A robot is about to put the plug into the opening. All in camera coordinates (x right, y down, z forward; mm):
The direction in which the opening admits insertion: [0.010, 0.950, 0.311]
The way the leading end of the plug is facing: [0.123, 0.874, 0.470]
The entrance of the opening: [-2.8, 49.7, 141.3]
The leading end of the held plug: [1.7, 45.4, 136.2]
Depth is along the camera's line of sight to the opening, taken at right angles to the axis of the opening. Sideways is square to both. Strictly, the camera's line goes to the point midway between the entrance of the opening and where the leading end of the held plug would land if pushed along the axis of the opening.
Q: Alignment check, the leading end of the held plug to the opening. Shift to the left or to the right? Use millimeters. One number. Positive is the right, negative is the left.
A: -4.6

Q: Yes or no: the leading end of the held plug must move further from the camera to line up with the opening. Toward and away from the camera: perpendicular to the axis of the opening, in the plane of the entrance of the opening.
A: yes

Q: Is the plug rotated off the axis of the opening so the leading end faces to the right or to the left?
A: right

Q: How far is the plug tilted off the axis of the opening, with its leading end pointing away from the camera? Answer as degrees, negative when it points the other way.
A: +10
